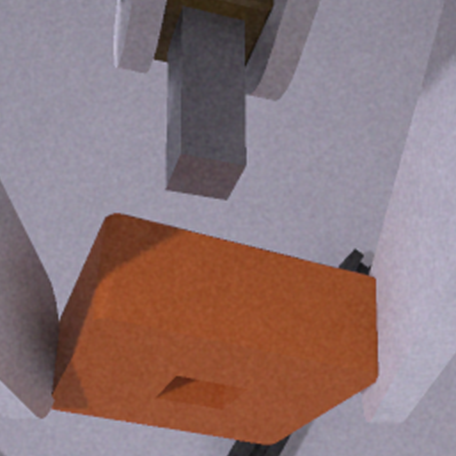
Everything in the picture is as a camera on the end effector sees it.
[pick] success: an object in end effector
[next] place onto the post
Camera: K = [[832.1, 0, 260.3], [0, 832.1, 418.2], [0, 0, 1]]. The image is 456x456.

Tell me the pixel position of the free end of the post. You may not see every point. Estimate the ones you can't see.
(204, 178)

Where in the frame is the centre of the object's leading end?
(207, 304)

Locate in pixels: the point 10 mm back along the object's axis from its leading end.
(201, 378)

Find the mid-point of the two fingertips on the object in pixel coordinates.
(209, 370)

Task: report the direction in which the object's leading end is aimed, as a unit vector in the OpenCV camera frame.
[0.05, -0.95, 0.31]

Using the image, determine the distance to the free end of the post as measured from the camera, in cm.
10.9 cm

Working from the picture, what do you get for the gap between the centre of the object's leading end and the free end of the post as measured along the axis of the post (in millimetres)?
15.1

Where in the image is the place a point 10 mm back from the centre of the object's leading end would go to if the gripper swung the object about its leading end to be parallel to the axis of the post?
(207, 378)

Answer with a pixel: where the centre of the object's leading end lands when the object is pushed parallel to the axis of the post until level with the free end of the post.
(207, 198)

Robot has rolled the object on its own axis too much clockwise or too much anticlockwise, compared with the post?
clockwise

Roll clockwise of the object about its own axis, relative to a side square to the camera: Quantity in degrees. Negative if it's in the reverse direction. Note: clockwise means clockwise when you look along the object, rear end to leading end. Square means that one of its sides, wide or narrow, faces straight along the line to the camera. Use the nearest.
17

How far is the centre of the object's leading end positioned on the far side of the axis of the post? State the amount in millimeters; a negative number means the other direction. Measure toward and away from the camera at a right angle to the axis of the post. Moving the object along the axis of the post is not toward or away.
4.7

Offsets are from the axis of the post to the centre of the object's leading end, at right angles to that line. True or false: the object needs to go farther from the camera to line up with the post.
False

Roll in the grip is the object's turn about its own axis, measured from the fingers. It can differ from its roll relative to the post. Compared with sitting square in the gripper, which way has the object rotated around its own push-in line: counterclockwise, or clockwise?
It has rotated clockwise, by 22 degrees.

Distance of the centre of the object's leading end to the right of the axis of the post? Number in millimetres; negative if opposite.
0.4

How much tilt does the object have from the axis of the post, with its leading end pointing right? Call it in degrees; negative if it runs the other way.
4

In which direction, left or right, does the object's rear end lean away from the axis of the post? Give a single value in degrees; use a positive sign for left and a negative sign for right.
4
